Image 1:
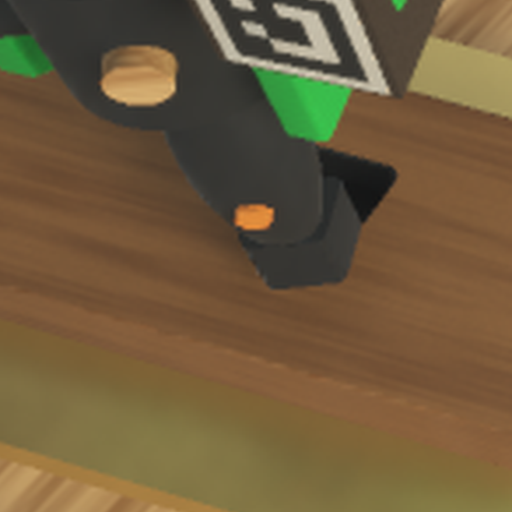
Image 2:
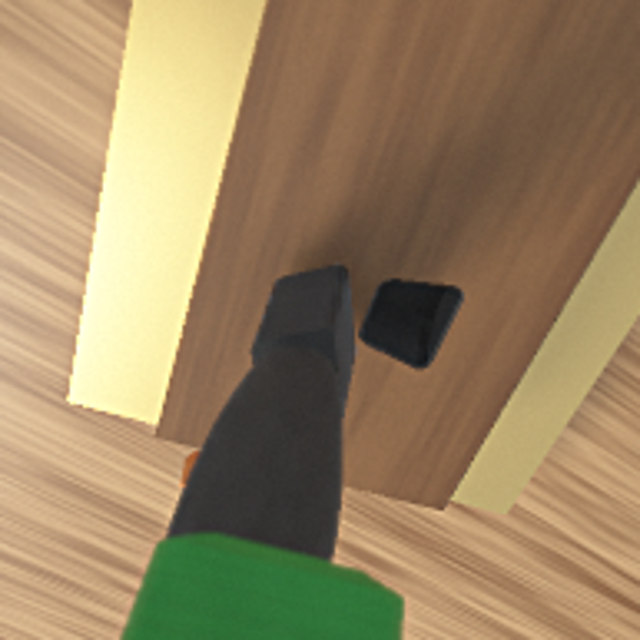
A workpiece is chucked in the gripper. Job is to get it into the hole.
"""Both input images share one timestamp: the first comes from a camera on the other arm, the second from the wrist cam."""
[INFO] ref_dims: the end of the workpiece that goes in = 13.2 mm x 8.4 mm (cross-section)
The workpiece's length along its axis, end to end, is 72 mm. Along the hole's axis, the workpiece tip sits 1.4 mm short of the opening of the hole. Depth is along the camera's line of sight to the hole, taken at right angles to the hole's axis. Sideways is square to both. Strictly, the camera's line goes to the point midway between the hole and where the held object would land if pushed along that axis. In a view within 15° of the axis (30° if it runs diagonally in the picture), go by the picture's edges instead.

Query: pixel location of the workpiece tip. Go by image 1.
x=308, y=256

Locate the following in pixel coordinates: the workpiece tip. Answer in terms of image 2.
x=315, y=310

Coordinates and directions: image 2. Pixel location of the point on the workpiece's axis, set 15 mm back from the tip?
x=289, y=408

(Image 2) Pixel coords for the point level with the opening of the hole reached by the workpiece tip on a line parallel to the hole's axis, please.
x=318, y=302

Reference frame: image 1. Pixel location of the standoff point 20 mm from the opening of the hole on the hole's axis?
x=309, y=107

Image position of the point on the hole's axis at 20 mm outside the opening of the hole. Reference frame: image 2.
x=385, y=473

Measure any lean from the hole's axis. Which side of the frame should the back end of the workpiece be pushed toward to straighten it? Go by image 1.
Right

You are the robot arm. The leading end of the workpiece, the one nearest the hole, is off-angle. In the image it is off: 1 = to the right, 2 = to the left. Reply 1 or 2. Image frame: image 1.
1

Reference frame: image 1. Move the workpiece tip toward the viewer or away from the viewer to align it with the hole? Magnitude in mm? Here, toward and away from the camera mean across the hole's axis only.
8.9 mm away

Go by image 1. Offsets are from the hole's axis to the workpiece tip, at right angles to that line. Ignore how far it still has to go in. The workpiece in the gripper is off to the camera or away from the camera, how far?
To the camera, 8.9 mm.

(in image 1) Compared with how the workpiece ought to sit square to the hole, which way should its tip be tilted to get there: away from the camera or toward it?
Away from the camera

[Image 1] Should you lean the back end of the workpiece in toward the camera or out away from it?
toward

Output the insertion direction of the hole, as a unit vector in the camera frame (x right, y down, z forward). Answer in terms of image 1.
[-0.03, 0.48, 0.88]

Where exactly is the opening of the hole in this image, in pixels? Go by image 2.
x=408, y=321

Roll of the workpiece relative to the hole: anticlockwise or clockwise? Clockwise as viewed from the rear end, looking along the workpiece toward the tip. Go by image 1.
anticlockwise

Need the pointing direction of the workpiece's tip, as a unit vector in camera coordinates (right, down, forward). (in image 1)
[0.08, 0.50, 0.86]

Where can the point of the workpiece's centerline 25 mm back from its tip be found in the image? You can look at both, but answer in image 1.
x=250, y=154

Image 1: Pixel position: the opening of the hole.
x=332, y=186

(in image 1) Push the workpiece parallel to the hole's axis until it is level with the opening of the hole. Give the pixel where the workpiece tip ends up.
x=310, y=261

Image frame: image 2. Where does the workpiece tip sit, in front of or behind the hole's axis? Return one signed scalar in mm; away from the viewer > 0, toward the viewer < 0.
-0.3

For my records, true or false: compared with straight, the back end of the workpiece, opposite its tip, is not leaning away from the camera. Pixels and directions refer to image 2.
True

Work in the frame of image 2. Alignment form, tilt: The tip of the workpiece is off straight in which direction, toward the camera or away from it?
The tip is off straight by 7° away from the camera.
